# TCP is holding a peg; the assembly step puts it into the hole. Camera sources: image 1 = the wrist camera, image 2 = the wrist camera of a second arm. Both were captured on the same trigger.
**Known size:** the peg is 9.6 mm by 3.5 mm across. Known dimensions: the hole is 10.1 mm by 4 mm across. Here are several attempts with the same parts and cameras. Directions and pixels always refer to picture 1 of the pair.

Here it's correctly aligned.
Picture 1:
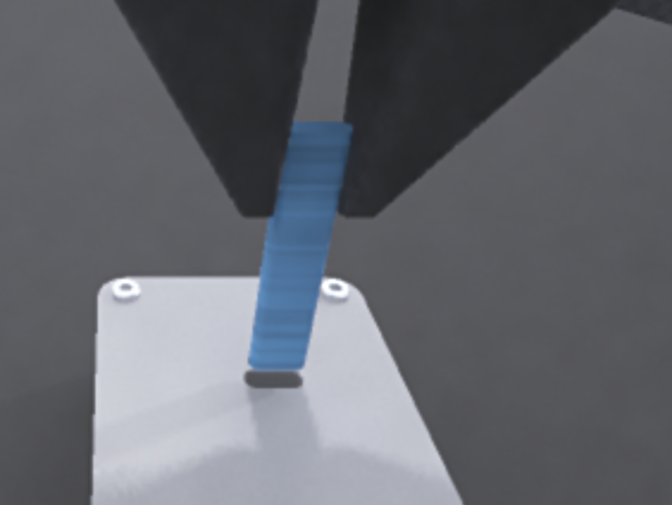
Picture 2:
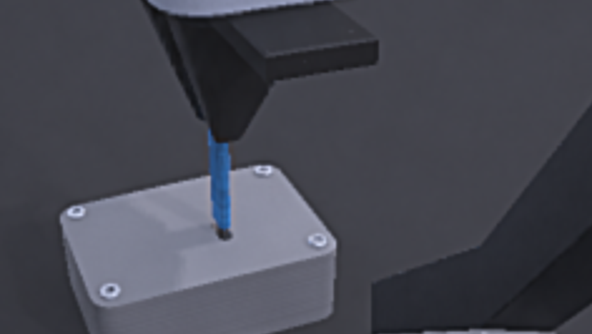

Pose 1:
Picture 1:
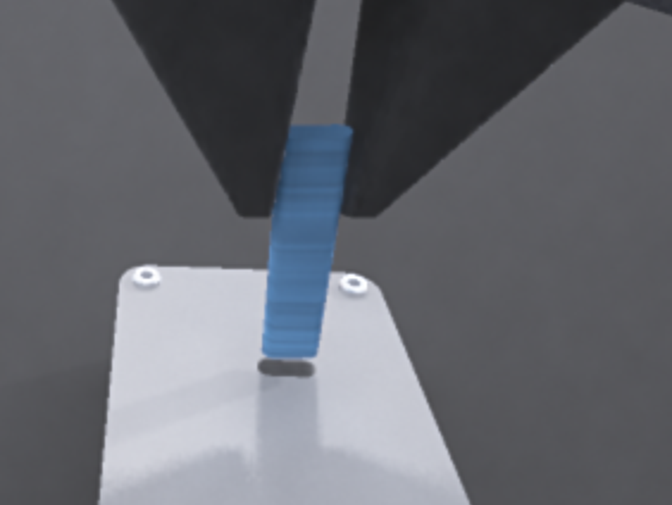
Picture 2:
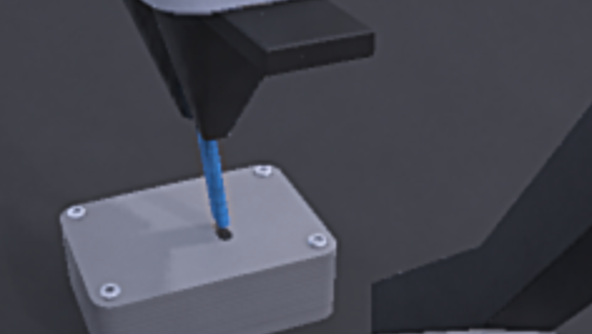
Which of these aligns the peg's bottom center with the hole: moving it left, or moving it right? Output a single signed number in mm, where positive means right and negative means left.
0.0
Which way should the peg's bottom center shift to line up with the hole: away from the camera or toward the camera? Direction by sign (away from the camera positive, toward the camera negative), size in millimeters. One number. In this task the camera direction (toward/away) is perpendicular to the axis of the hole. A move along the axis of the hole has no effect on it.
0.1
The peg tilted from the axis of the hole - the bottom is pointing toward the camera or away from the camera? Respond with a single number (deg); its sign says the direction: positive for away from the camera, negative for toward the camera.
6
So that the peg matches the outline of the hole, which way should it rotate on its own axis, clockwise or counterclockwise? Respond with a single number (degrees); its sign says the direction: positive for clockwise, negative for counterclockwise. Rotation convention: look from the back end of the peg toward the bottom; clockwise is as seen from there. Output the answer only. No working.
-2
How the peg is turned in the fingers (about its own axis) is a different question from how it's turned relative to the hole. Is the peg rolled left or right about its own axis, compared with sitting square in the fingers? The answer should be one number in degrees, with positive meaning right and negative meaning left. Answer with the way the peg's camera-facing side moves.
-5
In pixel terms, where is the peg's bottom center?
(289, 350)
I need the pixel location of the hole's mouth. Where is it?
(286, 367)
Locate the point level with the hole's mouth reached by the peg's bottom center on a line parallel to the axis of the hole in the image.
(286, 367)
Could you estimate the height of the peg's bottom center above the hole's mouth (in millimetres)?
4.1
